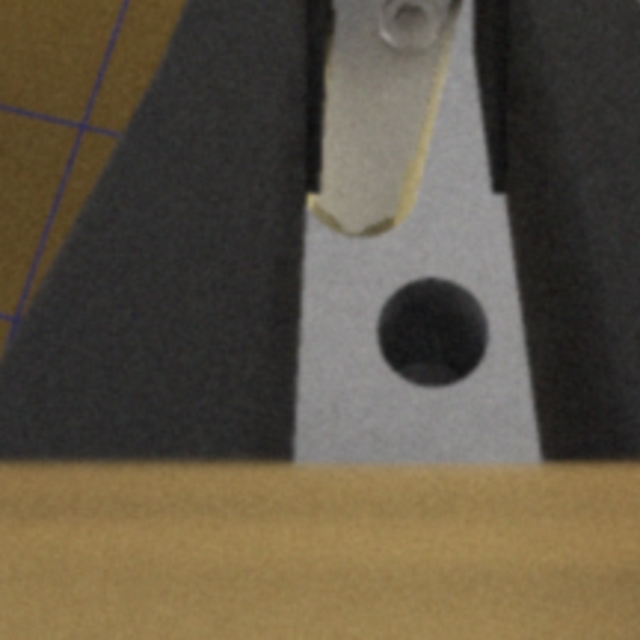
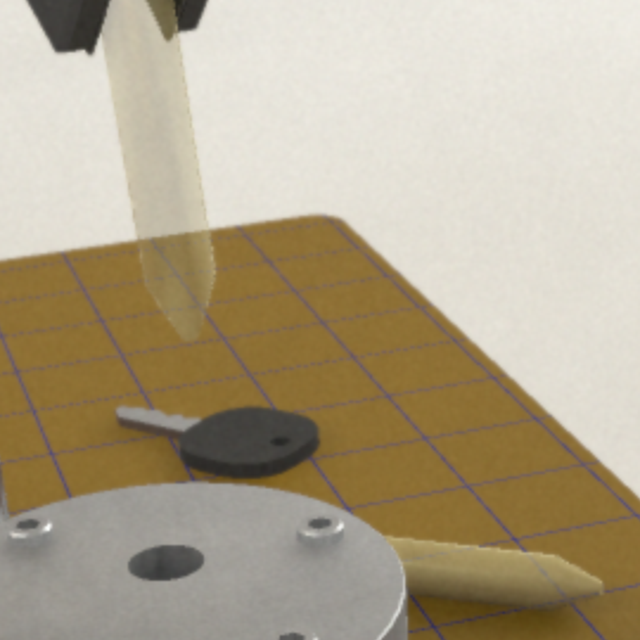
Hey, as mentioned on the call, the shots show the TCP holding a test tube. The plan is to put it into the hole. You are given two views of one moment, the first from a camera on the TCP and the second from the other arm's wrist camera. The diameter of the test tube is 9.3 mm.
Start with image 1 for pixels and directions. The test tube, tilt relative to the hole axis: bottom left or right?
Left
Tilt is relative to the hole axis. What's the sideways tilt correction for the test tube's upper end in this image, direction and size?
Left, 3.8°
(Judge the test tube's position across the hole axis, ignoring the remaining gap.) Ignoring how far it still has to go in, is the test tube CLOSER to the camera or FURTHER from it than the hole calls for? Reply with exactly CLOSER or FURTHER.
CLOSER
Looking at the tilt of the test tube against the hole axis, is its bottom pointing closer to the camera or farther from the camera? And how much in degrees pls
Closer, 0.5°
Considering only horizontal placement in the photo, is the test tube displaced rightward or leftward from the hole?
It's displaced leftward.
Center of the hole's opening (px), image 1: (433, 332)
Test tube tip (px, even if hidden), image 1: (353, 220)
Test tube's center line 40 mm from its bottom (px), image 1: (391, 7)
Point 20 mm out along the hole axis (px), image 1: (439, 260)
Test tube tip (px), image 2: (190, 337)
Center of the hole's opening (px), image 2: (166, 562)
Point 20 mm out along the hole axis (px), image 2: (150, 431)
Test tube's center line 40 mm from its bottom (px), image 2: (139, 33)
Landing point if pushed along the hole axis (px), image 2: (211, 546)
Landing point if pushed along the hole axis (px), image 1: (354, 337)
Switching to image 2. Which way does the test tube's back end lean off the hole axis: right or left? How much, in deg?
Left, 3.3°
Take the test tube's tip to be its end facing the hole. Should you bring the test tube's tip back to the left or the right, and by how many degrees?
The left, 3.3°
